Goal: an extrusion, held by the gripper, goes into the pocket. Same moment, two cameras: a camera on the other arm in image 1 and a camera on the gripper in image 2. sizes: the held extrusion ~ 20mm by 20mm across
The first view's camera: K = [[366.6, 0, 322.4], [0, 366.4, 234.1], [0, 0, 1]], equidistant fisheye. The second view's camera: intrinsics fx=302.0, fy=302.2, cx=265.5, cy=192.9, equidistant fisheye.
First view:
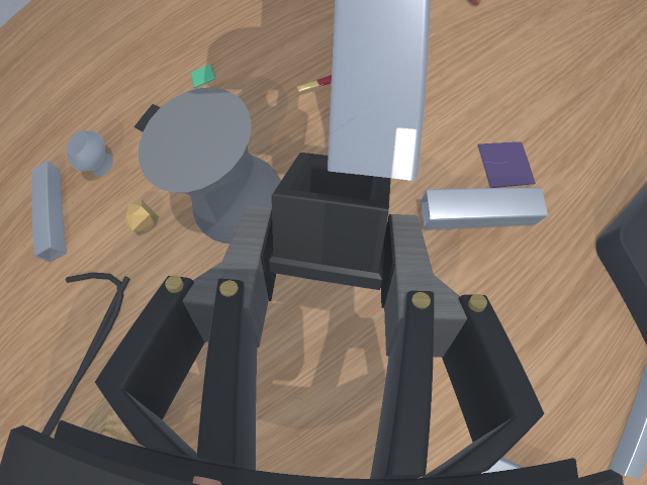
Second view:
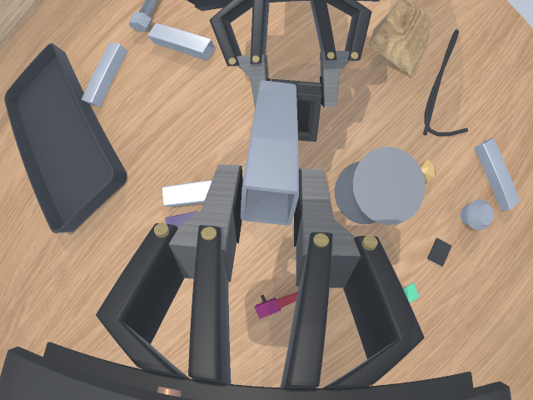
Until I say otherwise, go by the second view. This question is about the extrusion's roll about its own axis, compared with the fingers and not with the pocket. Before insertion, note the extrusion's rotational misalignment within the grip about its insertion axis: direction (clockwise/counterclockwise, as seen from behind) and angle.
Clockwise, 5°

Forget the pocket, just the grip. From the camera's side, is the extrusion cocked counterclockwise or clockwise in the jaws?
clockwise

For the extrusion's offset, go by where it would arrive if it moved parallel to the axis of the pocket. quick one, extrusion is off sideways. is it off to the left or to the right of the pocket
to the left

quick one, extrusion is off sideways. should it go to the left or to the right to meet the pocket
to the right

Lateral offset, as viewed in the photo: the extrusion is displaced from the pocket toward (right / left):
Left

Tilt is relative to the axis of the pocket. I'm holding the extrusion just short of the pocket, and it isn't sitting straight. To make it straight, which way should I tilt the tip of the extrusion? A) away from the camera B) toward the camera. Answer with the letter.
A

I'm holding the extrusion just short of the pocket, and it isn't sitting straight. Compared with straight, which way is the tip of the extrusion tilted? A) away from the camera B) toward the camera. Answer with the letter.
B

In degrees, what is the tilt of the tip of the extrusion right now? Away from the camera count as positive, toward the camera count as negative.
-12°

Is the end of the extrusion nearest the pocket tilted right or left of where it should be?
left

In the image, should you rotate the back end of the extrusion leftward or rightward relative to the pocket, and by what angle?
Leftward, 4°

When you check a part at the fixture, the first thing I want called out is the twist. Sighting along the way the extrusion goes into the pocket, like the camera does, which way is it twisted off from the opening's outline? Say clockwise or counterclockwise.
clockwise

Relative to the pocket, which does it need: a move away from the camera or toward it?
away

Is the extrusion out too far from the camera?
No

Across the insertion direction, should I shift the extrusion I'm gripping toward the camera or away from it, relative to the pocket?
I should shift it away from the camera.
